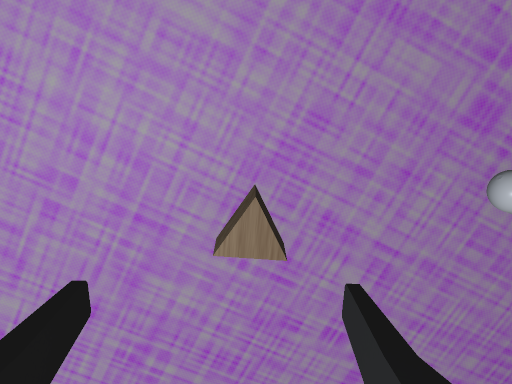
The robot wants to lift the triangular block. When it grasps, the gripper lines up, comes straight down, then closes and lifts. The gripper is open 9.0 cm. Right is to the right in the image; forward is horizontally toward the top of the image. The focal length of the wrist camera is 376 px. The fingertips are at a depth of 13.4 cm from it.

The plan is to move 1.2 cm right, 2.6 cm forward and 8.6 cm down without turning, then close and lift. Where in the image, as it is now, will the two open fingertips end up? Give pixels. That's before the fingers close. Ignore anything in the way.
(168, 166) and (331, 169)

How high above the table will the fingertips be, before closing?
1.0 cm

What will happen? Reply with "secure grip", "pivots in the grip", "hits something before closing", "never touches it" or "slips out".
never touches it
